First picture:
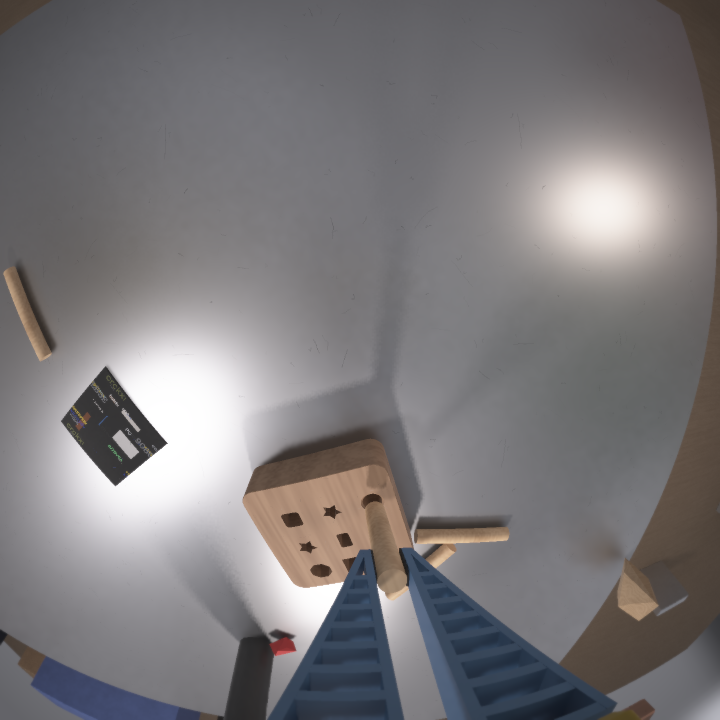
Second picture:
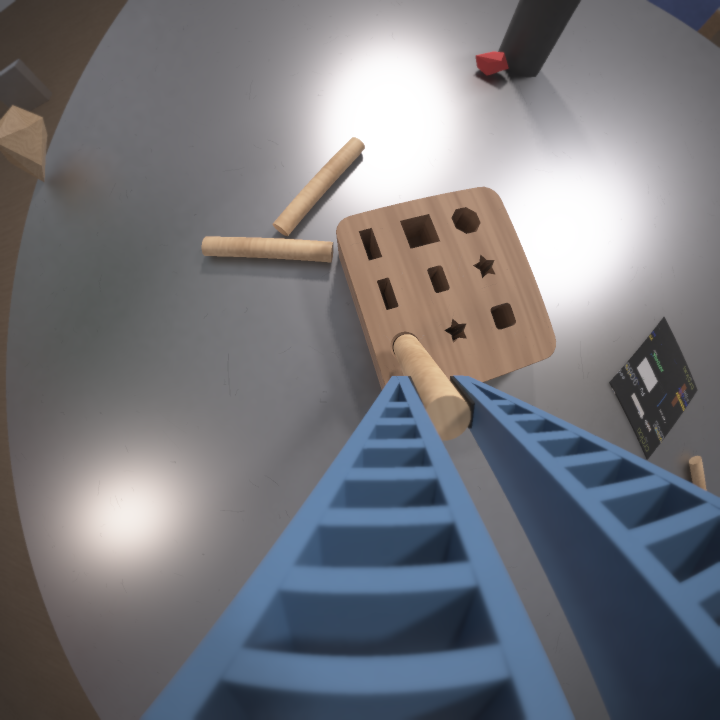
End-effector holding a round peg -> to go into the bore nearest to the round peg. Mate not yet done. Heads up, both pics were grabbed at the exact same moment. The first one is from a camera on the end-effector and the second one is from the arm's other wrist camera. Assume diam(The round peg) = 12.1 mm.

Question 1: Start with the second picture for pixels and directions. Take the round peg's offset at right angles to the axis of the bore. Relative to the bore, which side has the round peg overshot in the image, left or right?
Left
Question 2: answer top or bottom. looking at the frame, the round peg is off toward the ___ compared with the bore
bottom
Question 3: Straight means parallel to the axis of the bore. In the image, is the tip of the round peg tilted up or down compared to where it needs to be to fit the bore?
up
